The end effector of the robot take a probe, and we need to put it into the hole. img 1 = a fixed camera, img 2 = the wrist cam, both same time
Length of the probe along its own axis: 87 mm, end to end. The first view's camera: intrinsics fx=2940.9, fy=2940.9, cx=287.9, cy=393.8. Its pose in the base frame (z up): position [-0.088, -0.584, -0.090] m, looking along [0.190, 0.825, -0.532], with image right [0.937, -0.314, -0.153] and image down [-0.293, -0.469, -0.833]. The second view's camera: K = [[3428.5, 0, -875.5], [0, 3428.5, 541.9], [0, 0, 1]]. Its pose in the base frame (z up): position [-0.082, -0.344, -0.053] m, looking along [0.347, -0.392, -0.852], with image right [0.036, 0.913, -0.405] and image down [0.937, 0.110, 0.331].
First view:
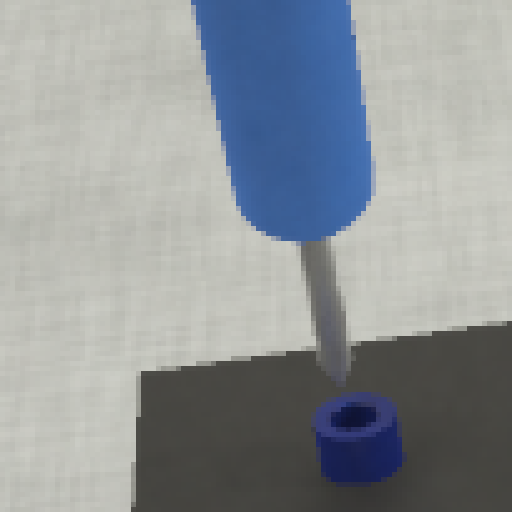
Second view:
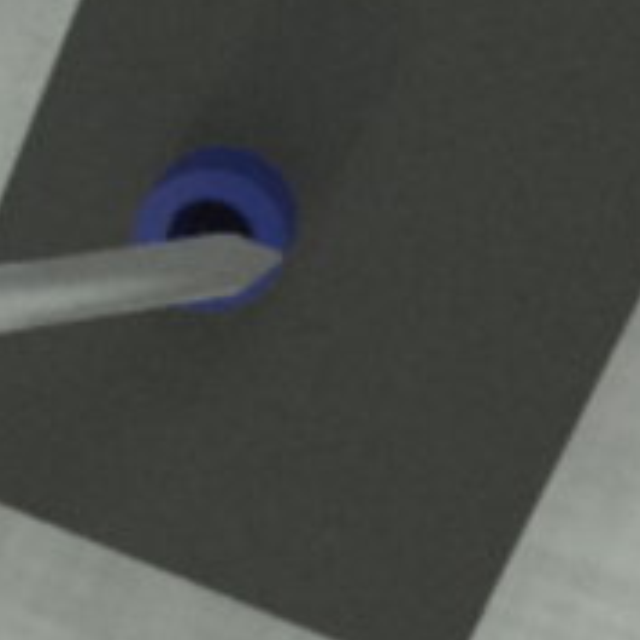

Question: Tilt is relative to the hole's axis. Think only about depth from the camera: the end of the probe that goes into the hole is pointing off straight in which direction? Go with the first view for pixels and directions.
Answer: Away from the camera
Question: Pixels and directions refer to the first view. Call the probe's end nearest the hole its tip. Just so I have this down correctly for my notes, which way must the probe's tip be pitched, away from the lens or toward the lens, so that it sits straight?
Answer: Toward
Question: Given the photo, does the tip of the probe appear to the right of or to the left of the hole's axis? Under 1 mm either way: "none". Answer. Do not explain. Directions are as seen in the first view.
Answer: none
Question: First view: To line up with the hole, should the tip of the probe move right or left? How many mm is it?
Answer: right, 1 mm
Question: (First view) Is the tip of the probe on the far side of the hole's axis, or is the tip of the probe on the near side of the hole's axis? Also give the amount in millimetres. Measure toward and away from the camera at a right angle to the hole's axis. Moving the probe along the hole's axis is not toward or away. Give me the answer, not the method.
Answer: far side, 4 mm
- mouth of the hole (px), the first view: (354, 415)
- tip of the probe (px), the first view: (341, 384)
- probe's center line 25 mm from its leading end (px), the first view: (313, 236)
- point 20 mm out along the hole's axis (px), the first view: (322, 227)
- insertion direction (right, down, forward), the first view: [0.15, 0.83, 0.53]
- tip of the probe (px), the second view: (278, 256)
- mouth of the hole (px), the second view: (208, 241)
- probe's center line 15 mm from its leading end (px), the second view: (109, 282)
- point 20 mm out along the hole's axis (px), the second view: (151, 348)
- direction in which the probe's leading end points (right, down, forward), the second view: [0.77, -0.14, 0.63]
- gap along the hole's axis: 1 mm
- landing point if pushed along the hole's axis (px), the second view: (281, 250)
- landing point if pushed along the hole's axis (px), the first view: (343, 396)
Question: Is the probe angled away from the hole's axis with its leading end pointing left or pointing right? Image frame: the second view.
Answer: right
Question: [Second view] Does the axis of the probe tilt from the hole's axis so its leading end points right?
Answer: yes
